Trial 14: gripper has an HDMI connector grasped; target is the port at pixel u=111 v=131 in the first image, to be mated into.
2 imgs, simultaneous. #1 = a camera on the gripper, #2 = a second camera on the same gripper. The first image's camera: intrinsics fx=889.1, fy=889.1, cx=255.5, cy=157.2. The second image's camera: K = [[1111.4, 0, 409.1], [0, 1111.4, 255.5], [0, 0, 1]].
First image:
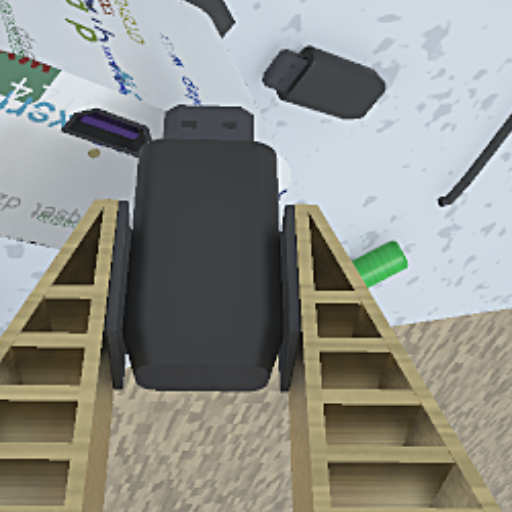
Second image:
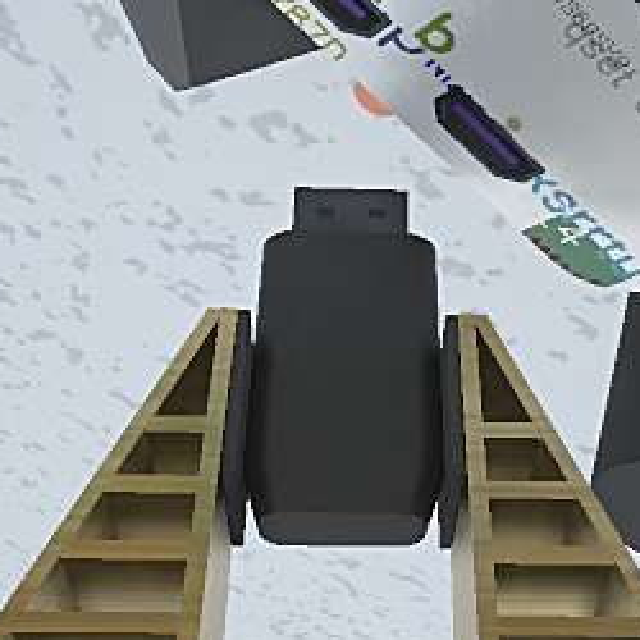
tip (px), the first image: (209, 114)
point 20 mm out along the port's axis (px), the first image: (143, 219)
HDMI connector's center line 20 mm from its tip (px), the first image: (206, 216)
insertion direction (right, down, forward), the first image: [-0.35, -0.69, 0.63]
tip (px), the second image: (351, 199)
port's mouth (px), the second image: (484, 139)
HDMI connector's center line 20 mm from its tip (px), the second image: (347, 326)
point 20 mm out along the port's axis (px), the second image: (434, 259)
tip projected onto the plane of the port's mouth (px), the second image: (374, 152)
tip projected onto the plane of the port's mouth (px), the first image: (192, 79)
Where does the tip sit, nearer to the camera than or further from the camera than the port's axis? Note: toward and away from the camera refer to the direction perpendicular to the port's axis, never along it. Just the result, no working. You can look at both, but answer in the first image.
nearer
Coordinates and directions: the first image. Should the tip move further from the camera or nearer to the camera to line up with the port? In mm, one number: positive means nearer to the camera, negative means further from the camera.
-4.1
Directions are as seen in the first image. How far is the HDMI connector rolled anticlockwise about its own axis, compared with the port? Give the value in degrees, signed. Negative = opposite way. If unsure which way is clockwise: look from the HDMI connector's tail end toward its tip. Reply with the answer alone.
39
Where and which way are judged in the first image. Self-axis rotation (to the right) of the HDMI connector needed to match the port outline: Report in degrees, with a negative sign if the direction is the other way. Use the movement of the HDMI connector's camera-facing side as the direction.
39
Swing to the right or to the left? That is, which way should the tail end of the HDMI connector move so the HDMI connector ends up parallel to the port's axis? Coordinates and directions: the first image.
right
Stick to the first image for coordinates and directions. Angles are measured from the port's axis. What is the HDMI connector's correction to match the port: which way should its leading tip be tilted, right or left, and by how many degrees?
Left, 19 degrees
